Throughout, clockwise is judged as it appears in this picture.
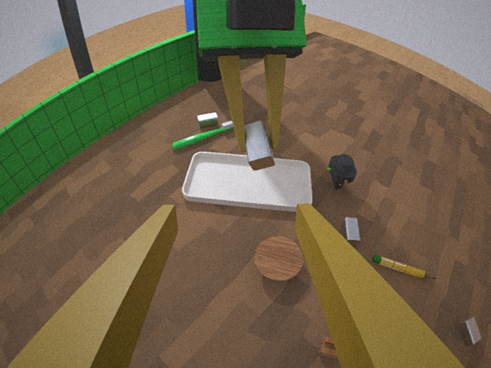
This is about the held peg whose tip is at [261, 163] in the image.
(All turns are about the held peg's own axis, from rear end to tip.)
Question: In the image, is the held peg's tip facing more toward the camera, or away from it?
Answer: toward

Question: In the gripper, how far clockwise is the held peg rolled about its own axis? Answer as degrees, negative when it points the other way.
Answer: -20.6
